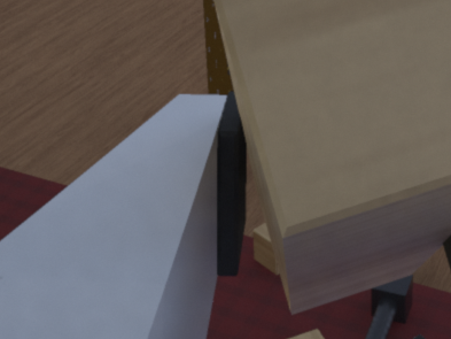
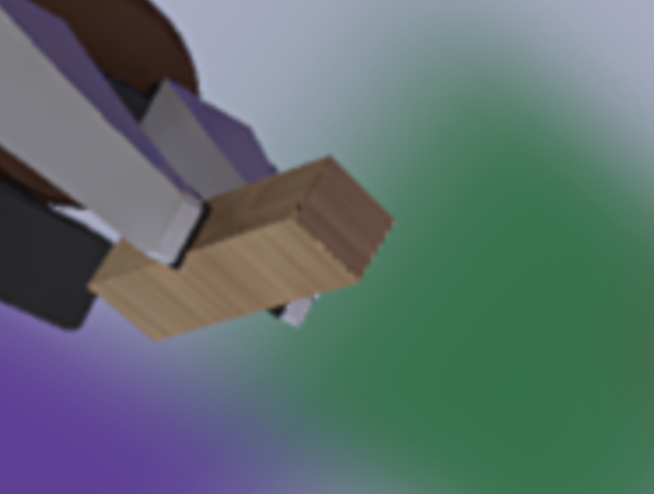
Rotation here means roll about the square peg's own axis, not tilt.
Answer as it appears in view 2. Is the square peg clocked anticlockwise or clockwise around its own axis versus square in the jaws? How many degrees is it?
clockwise, 18°

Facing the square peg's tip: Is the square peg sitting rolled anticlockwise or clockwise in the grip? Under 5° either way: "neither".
clockwise

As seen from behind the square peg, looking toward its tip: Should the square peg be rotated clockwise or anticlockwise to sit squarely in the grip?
clockwise

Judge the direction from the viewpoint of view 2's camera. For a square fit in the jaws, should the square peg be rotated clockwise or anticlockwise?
anticlockwise
